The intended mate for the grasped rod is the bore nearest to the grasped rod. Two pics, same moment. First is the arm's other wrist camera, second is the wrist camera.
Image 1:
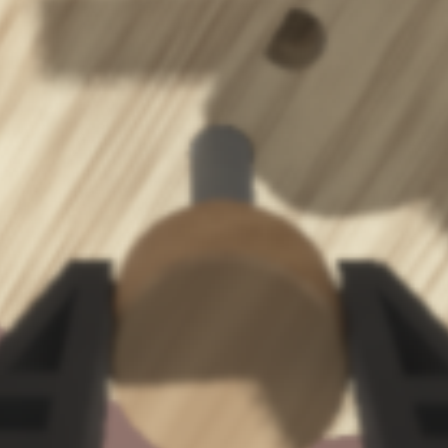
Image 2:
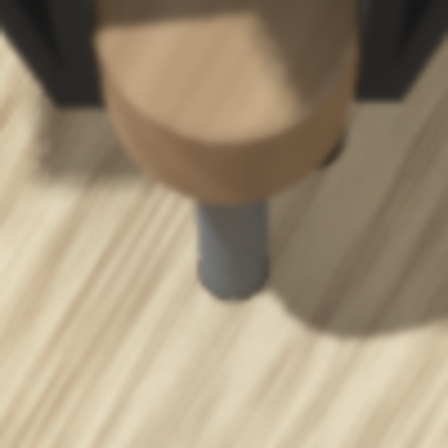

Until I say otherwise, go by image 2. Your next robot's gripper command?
It's lined up and straight, so guide it straight in.
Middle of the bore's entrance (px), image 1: (221, 154)
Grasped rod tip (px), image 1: (220, 153)
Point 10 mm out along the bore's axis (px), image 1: (223, 205)
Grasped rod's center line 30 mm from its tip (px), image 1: (227, 338)
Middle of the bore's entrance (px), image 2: (233, 267)
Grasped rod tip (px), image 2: (232, 264)
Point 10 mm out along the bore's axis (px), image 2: (232, 206)
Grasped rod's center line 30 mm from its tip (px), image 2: (228, 38)
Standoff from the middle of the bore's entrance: 0.2 mm
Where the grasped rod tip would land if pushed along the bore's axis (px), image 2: (232, 265)
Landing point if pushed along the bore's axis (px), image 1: (220, 153)
